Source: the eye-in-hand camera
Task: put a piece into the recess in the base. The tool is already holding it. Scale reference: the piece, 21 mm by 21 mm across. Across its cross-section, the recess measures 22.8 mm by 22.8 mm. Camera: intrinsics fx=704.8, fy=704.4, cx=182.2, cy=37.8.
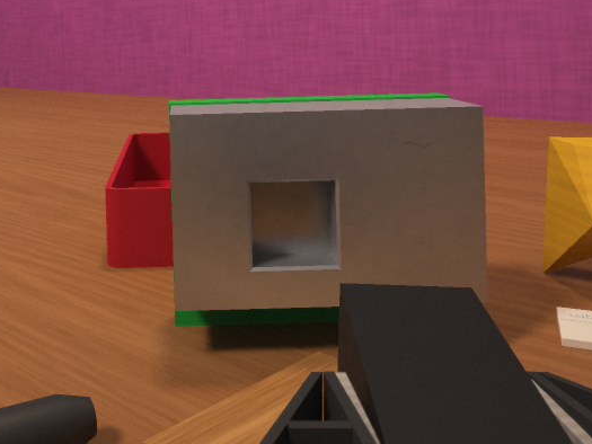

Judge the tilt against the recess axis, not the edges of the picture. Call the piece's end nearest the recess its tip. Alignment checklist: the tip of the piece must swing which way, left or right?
left
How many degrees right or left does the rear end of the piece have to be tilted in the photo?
5° right.
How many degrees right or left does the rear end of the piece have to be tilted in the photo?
5° right.
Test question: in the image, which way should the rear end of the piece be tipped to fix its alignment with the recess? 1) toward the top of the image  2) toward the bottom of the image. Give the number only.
1
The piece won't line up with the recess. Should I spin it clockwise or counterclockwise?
Spin it 2° counterclockwise.
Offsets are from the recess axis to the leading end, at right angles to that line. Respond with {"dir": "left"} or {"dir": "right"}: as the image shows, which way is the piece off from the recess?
{"dir": "right"}
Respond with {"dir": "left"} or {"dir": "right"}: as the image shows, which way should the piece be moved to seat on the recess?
{"dir": "left"}
